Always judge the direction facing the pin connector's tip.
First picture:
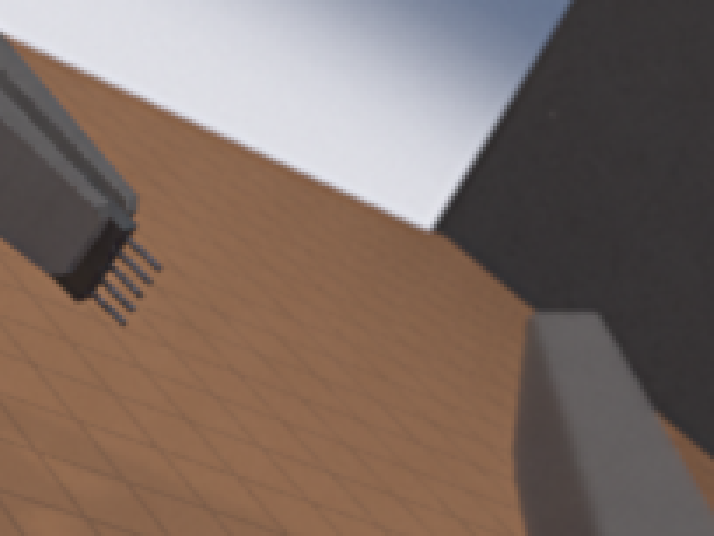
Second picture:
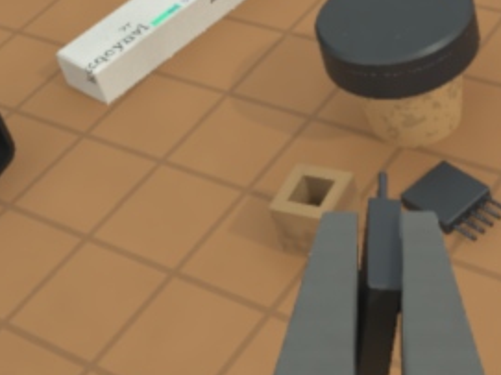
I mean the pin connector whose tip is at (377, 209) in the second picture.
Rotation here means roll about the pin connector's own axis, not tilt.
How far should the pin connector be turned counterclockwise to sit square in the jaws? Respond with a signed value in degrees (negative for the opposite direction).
-6
